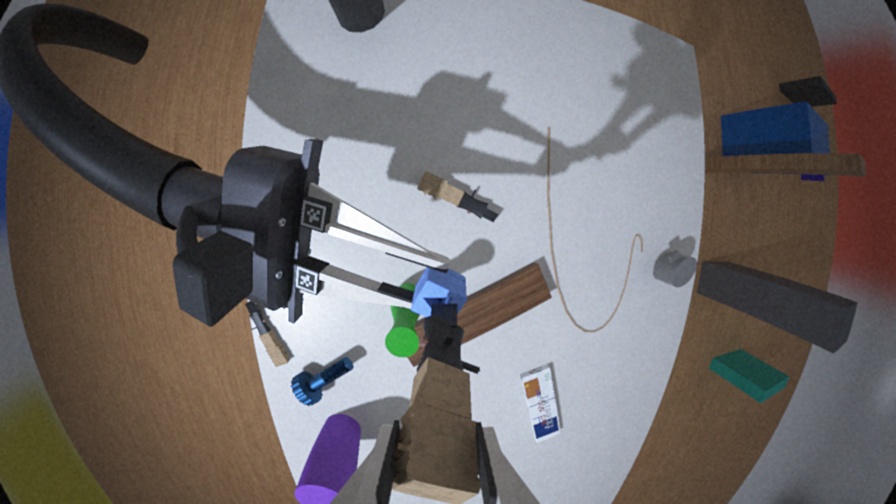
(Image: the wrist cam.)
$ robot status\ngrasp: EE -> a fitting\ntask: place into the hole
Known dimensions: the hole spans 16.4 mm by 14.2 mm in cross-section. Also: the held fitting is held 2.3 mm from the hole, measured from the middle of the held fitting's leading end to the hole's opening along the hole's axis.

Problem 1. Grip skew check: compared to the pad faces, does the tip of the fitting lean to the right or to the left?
right
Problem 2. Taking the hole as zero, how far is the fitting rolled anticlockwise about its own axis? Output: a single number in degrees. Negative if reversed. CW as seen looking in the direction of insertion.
0
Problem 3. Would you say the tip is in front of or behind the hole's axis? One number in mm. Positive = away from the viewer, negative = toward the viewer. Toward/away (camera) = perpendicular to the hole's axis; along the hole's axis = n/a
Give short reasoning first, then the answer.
Tip at (444, 309), hole at (438, 304)
Gap along the axis ≈ 2.3 mm
Pushed straight in, it lands at (444, 306)
Its miss has a component of 1.5 px away from the viewer
Scale that way ≈ 1.56 px/mm
Offset = 1.5 / 1.56 = 1.0 mm
Answer: 1.0
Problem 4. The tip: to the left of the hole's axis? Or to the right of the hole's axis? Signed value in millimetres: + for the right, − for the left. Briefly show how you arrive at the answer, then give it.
Tip at (444, 309), hole at (438, 304)
Gap along the axis ≈ 2.3 mm
Pushed straight in, it lands at (444, 306)
Its miss has a component of 6.4 px to the right
Scale that way ≈ 1.89 px/mm
Offset = 6.4 / 1.89 = 3.4 mm
Answer: 3.4
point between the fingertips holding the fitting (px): (437, 434)
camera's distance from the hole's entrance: 16.7 cm
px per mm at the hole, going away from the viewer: 1.6
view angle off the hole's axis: 34 degrees
